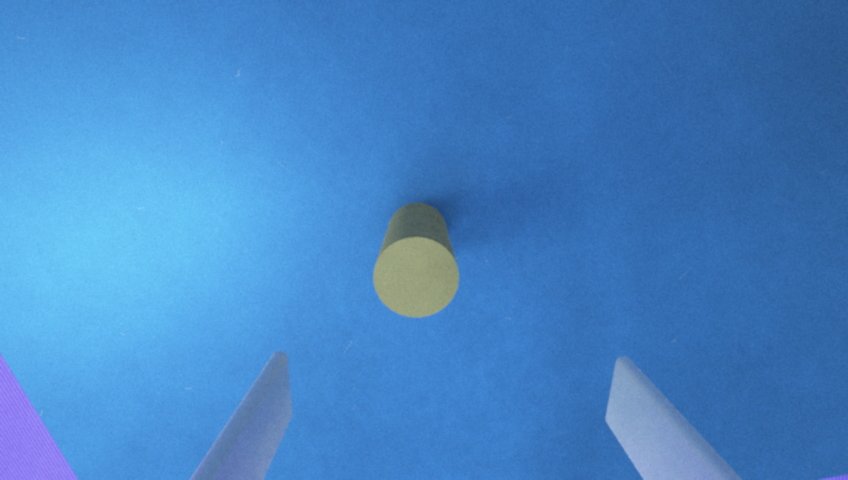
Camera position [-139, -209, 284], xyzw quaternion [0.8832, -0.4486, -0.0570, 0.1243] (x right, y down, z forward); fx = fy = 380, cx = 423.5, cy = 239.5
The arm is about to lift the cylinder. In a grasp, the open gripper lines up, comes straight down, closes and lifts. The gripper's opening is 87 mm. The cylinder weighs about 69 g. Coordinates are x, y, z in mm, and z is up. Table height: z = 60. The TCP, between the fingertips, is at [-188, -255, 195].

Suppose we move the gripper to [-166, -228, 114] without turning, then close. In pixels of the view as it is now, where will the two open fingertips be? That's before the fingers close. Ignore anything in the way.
[321, 207] and [513, 211]

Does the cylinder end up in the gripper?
No.

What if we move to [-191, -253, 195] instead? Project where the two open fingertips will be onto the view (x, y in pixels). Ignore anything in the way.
[281, 389] and [597, 393]
